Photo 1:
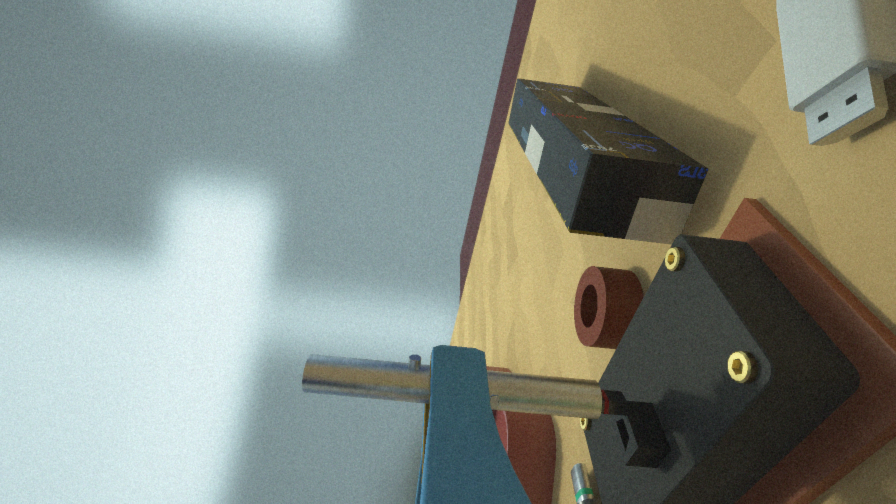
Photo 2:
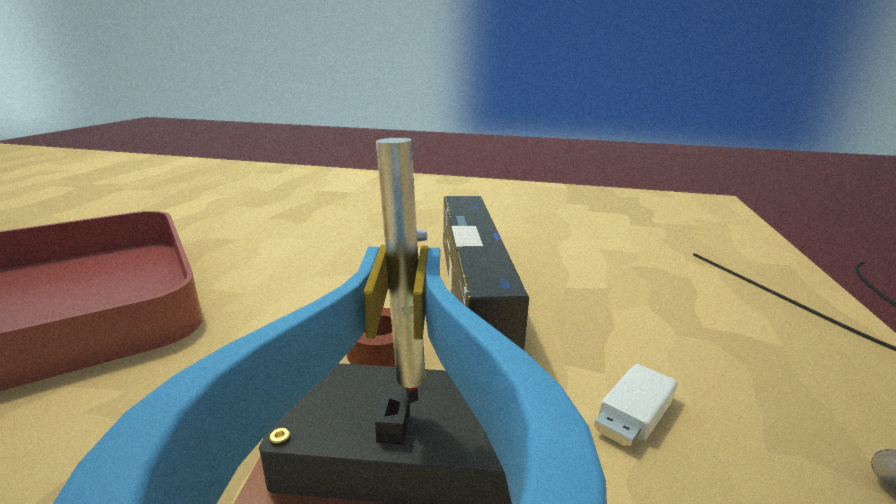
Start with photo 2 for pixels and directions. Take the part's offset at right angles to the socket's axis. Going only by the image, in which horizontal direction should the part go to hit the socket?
Leftward
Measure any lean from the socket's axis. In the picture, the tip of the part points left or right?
right
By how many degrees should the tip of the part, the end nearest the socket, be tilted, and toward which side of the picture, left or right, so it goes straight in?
3° to the left
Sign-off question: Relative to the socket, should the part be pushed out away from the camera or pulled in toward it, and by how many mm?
In toward the camera, 4.1 mm
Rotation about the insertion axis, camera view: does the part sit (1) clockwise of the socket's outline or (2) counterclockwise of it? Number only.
2
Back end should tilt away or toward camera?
toward
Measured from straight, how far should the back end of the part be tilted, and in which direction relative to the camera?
3°, toward the camera
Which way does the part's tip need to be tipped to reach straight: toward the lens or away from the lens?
Away from the lens, by 3°.
